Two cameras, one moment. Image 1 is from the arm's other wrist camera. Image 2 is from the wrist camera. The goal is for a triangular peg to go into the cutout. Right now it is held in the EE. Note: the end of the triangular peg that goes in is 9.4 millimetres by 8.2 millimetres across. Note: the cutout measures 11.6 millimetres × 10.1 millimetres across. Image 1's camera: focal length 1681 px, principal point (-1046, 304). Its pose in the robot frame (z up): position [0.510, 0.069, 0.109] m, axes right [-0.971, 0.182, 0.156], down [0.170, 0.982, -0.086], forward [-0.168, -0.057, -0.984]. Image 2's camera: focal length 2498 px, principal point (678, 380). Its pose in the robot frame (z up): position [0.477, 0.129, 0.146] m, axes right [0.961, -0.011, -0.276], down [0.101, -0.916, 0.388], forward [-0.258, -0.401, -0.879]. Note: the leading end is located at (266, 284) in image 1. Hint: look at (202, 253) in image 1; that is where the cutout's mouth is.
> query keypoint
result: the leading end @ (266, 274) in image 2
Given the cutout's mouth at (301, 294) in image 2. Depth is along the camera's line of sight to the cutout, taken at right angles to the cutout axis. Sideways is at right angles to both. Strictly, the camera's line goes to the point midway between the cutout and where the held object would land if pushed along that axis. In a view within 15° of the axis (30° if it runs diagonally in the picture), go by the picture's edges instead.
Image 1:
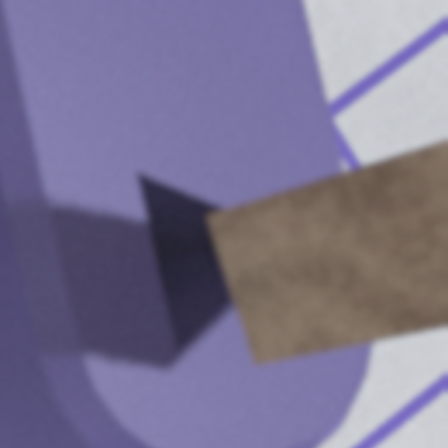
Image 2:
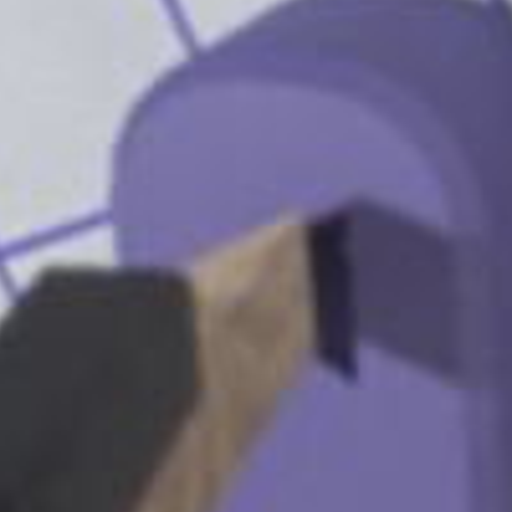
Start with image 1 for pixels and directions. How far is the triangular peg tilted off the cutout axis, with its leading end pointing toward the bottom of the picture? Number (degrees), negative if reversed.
7.1
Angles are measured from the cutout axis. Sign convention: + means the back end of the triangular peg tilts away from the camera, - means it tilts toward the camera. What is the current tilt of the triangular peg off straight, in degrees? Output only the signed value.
-5.2
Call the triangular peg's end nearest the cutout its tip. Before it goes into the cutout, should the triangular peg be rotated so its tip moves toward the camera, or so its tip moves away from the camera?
It should be rotated so its tip moves toward the camera.
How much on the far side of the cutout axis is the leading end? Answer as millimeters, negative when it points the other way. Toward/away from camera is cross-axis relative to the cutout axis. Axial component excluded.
0.8
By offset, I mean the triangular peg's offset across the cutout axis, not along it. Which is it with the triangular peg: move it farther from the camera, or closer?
Move it closer to the camera, 0.8 mm.
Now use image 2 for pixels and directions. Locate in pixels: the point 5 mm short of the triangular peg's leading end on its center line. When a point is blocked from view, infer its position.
(236, 316)
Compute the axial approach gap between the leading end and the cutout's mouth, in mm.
3.2
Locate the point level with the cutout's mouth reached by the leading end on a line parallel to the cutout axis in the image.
(288, 255)
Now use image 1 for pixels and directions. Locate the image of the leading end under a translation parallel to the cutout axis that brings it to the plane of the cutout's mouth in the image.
(219, 289)
